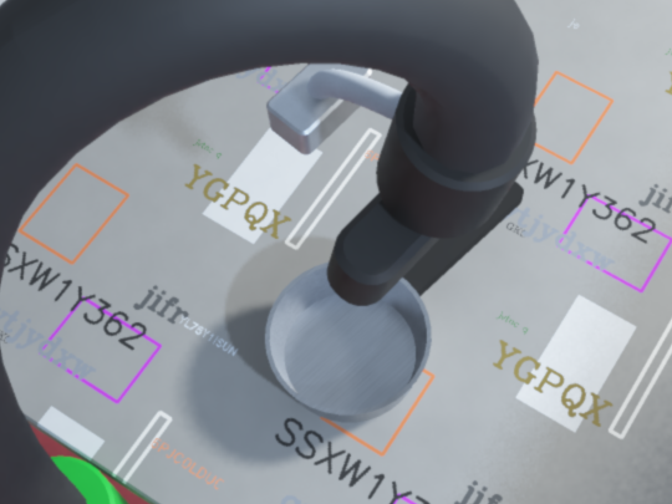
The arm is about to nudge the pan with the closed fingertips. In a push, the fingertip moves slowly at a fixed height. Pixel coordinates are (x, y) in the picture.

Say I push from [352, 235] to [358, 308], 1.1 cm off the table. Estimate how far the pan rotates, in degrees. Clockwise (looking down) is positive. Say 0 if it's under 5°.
0
